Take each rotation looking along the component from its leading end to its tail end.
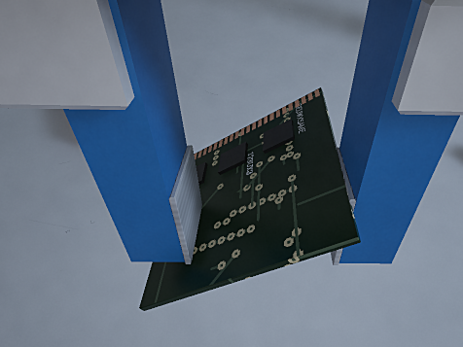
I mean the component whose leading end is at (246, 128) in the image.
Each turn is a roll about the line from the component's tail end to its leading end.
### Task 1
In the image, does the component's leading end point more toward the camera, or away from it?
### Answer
Away
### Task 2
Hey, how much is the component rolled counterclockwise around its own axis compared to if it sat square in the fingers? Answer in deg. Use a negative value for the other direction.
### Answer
-31
